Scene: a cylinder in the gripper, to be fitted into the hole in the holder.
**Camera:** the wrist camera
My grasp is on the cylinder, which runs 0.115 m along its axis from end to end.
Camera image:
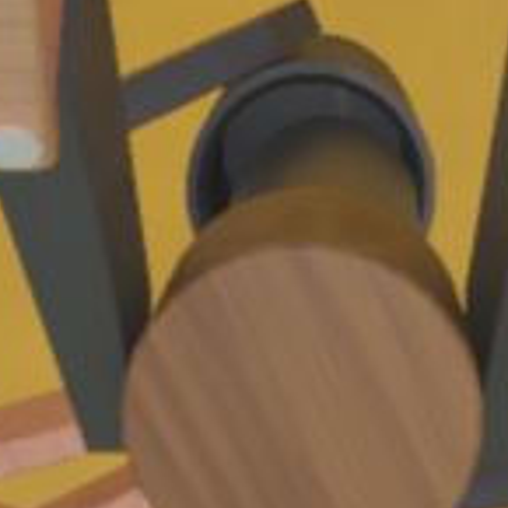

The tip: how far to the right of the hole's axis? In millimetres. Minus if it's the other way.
+2.4

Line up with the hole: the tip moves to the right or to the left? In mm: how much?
Left, 2.4 mm

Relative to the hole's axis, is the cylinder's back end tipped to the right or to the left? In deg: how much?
Left, 1.2°

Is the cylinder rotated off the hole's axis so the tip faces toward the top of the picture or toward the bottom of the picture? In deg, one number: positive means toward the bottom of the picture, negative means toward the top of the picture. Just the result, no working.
-1.1

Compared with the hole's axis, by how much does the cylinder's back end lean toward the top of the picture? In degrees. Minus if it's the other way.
-1.1

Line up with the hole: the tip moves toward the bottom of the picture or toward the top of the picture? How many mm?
Up, 2.0 mm

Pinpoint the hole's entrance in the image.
[310, 193]

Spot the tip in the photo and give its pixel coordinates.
[326, 206]

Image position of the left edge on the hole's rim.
[206, 193]

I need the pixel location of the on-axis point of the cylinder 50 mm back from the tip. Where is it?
[318, 276]

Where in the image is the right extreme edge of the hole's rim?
[415, 193]

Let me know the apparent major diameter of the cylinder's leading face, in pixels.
159 px

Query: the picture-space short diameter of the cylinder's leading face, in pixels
156 px

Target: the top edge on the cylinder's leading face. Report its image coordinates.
[326, 125]

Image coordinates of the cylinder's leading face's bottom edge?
[325, 284]

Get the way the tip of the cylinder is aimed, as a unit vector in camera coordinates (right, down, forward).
[0.04, -0.41, 0.91]

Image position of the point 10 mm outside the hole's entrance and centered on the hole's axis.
[310, 203]

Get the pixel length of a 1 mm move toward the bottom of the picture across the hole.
6.5

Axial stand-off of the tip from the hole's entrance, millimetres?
Can't tell exactly from nearly end-on: roughly 0 to 8 mm. A look from the side would help.

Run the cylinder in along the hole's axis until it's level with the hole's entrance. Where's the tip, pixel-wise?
[326, 206]

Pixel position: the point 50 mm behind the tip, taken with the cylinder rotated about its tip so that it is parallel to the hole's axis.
[326, 268]

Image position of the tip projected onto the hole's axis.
[310, 193]

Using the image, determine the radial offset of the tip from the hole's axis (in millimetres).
3.1 mm
